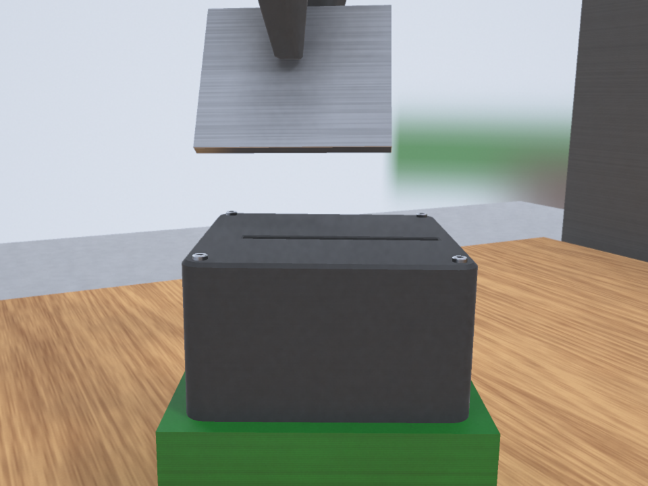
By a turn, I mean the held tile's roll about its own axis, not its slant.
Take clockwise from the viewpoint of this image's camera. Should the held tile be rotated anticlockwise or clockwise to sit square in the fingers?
Anticlockwise
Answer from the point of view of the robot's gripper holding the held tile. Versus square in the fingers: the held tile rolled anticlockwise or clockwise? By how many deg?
Anticlockwise, 23°
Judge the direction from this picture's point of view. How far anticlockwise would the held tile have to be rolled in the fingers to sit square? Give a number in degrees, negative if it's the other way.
23
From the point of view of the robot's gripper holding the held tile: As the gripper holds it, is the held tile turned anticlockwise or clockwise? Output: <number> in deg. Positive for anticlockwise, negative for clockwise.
23
